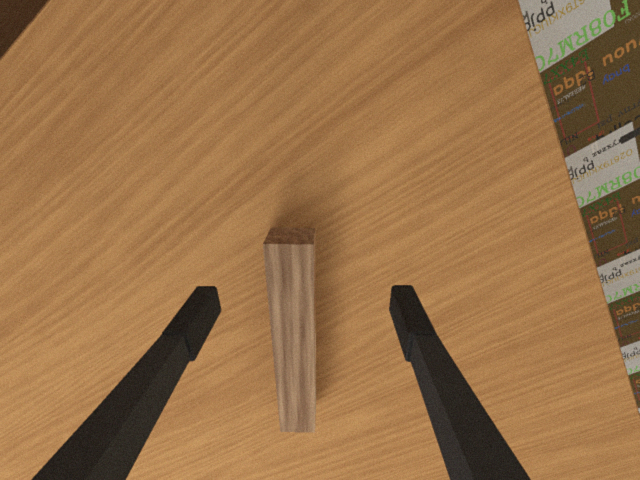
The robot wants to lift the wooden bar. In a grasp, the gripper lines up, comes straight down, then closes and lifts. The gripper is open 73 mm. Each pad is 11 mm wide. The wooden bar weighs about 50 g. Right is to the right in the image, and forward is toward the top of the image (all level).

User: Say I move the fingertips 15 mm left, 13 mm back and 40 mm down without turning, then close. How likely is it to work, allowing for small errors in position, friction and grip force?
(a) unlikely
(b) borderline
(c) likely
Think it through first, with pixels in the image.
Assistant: Open fingertips: (221, 275) and (346, 274)
Their height above the table: 8 mm
Way in: clear.
The fingers overlap it by 14 mm from their tips.
Width at the pads: 25 mm
Once gripped, the pads press on it head-on.
Weight: about 50 g
Center of mass: (295, 342), 49 mm horizontally from the middle of where it's gripped
The pads can hold that.
Answer: c
